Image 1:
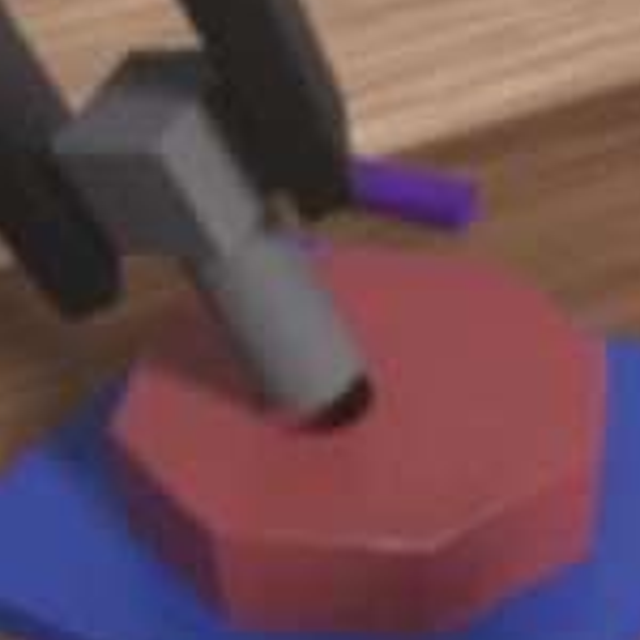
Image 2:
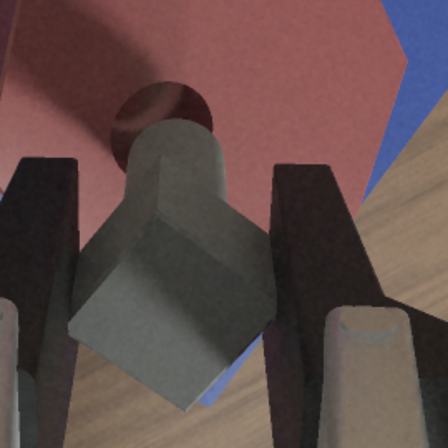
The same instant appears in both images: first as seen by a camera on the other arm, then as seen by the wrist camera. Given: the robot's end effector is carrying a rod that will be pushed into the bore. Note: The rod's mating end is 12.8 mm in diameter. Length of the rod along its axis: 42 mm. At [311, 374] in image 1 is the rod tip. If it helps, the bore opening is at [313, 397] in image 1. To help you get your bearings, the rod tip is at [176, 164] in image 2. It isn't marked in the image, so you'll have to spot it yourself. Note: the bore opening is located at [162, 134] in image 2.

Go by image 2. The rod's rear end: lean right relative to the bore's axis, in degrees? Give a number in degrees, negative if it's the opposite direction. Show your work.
Leading end at [176, 164]
30 mm back along its center line: [173, 267]
If it were straight, that would be at [268, 257]
The difference has a component of 89.6 px left
At about 8.39 px/mm, that's 89.6 / 8.39 = 10.7 mm
Its rear end leans asin(10.7 / 30) = 21° that way, so its leading end points right
=> -21
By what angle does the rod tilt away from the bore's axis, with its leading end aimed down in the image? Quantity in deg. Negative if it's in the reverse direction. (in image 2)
0
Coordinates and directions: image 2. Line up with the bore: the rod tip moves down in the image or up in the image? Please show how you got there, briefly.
Leading end at [176, 164], bore at [162, 134]
Gap along the axis ≈ 5.3 mm
Pushed straight in, it lands at [162, 150]
Its miss has a component of 16.5 px down in the image
Scale that way ≈ 6.95 px/mm
Offset = 16.5 / 6.95 = 2.4 mm
=> Up
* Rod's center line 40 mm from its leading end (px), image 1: [150, 107]
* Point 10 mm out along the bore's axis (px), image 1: [307, 330]
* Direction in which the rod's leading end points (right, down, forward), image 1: [0.37, 0.68, 0.63]
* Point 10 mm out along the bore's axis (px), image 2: [188, 160]
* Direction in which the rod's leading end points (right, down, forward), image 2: [0.00, -0.47, 0.88]
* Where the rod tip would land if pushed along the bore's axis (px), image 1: [315, 409]
